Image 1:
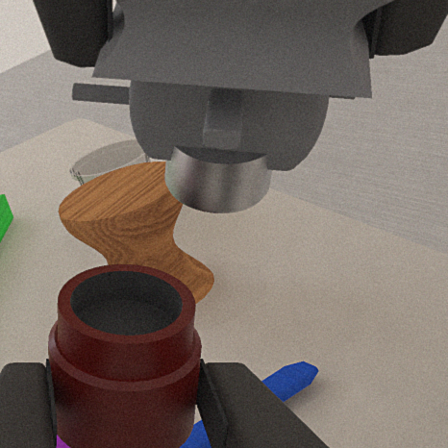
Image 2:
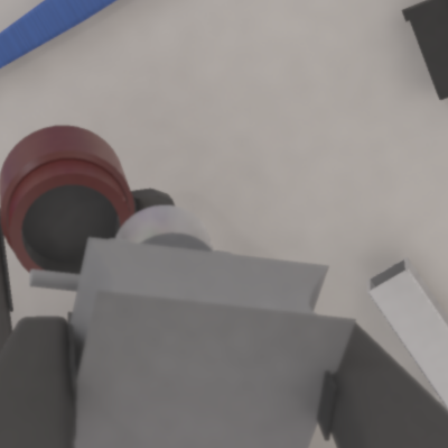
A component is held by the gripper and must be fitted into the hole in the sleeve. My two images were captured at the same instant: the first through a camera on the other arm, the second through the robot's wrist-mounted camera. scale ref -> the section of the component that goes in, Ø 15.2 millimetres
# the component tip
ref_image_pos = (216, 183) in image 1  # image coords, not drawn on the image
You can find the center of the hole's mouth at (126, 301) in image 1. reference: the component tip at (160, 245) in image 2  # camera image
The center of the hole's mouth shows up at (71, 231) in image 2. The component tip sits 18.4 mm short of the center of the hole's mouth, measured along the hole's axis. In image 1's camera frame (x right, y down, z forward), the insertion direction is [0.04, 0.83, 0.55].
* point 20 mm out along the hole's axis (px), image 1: (131, 188)
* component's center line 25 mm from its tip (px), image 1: (234, 29)
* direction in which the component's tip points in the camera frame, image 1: [0.06, 0.75, 0.66]
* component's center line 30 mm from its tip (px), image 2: (192, 361)
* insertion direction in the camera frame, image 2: [-0.05, -0.38, 0.93]
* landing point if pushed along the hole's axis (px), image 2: (144, 203)
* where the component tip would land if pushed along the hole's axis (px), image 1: (206, 285)

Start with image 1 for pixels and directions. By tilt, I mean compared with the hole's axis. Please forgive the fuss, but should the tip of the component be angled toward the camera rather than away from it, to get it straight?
Yes

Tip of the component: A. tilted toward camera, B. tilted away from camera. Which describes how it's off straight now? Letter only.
B

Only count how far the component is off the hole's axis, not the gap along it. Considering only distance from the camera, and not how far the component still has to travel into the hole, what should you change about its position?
Move it closer to the camera

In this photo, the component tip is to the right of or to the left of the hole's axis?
right
